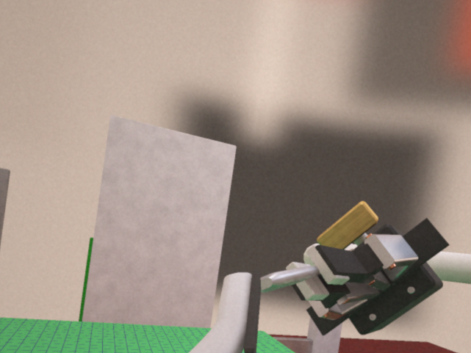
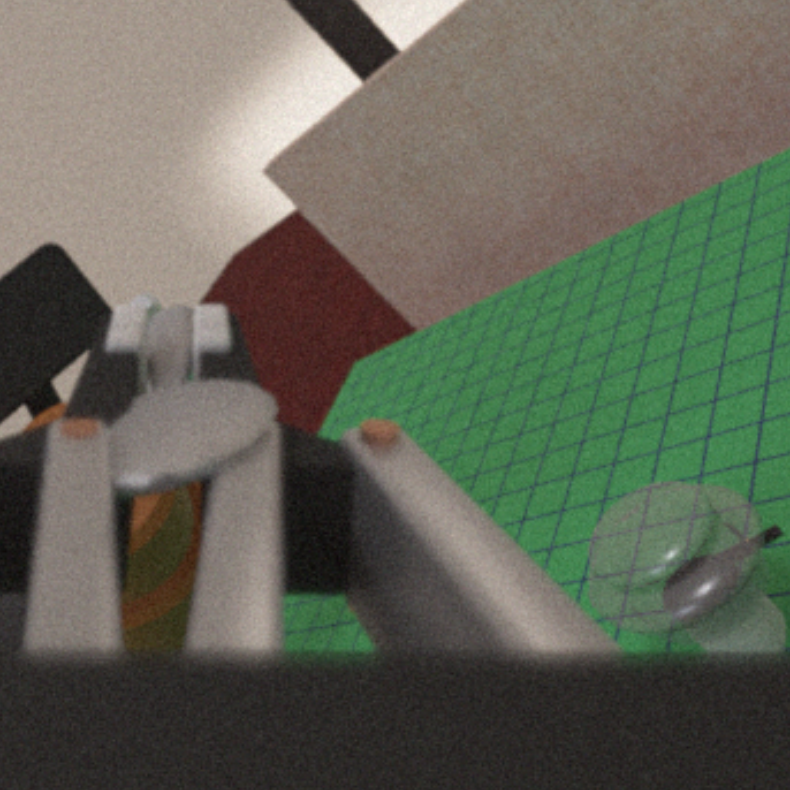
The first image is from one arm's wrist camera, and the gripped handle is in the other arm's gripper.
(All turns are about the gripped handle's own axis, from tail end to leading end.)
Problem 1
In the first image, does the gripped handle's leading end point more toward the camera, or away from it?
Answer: toward

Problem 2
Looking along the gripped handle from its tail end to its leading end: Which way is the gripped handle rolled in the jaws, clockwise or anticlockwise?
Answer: anticlockwise
